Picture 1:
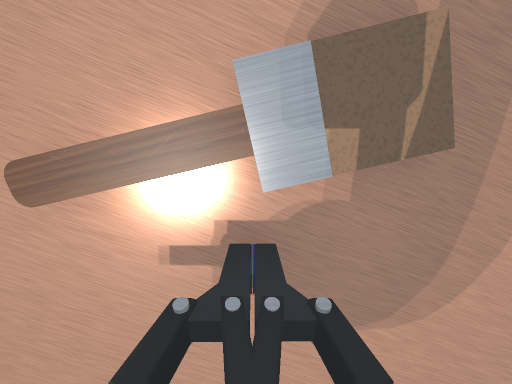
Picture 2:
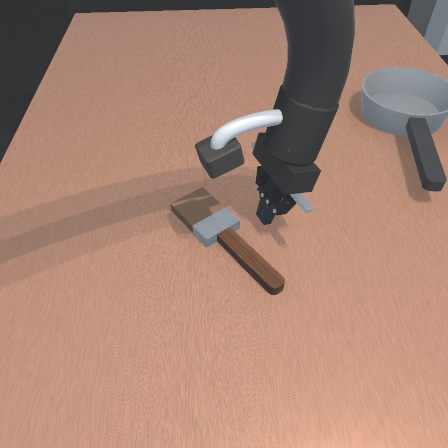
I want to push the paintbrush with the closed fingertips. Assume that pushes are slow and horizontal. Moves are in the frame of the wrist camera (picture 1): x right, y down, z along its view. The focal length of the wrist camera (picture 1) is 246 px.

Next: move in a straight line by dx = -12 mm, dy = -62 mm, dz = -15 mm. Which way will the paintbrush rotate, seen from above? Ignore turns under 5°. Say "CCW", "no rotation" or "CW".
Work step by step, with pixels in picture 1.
The push goes from (252, 253) to (218, 89).
In picture 1, it goes mostly up.
The center of mass is at (261, 127).
The push's line passes left of the center of mass.
Pushing up, left of the center of mass, turns it clockwise.
Answer: CW

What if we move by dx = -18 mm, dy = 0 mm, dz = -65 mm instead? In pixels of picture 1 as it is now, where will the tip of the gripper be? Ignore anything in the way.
(128, 360)

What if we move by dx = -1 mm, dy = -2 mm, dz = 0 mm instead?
(249, 248)
